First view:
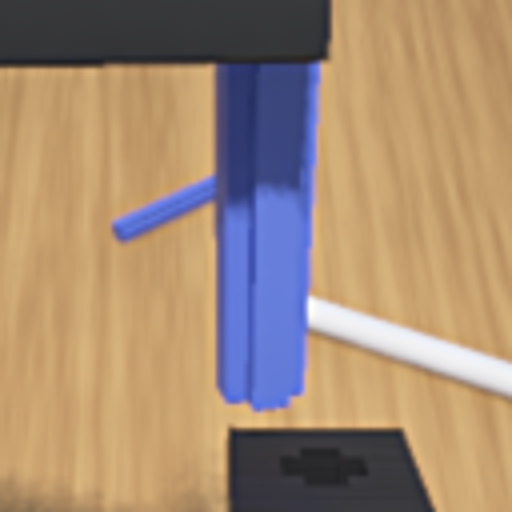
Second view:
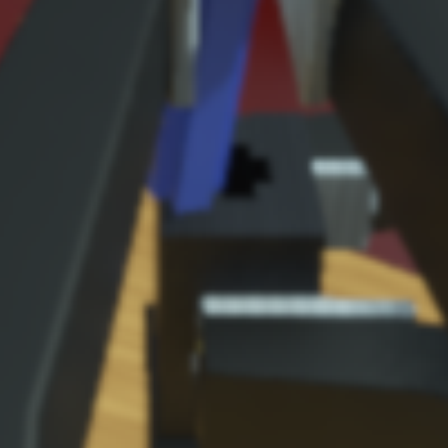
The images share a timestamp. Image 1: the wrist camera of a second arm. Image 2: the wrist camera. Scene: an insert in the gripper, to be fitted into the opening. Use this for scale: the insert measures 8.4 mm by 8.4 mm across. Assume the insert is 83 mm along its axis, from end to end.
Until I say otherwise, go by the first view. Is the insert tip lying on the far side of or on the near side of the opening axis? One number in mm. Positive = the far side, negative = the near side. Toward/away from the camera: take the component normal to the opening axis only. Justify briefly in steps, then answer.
The first view: tip at (259, 393), opening at (323, 466)
The second view: tip at (180, 183), opening at (235, 170)
Let g be the gap along the axis, d the offset away from the first view's camera, and s the offset to the right in the first view
s ≈ -7.0 mm
In the first view it looks 7.2 mm out along the axis: 0.9 g + 0.43 d + 0.02 s = 7.2
In the second view it looks -6.3 mm across the axis (right is positive): -1.0 d - 0.05 s = -6.3
Solving: g = 5.0 mm, d = 6.6 mm
Final answer: 6.6
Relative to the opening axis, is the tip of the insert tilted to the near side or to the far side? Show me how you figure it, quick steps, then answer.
If it were straight, the insert would be seen about 68° from end-on
It's seen about 62° from end-on
Its back end leans 68 - 62 = 6° to the near side, so its tip points to the far side
Final answer: far side
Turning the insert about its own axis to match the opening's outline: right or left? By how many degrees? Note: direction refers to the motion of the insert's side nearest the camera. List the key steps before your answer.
Across its tip, its midline runs from (224, 397) to (293, 388)
Matched to the opening, that would run from (223, 393) to (295, 393)
So it's rolled about 15° right
Final answer: left, 15 deg
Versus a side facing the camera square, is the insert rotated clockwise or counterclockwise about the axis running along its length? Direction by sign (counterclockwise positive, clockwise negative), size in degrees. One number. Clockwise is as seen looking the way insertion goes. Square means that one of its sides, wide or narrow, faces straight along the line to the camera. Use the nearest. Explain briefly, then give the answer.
Across its tip, its midline runs from (224, 397) to (293, 388)
Square to the camera, that would run from (223, 392) to (295, 394)
So it's rolled about 18° counterclockwise
Final answer: 18
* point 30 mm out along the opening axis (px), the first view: (344, 159)
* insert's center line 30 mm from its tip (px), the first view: (266, 94)
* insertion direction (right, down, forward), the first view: [-0.01, 0.89, 0.46]
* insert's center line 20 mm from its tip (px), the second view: (201, 54)
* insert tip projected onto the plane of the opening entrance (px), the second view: (180, 213)
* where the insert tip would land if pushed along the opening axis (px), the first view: (257, 436)
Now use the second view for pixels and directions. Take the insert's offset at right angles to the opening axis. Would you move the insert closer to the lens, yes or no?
No
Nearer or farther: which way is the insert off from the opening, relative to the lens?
Nearer
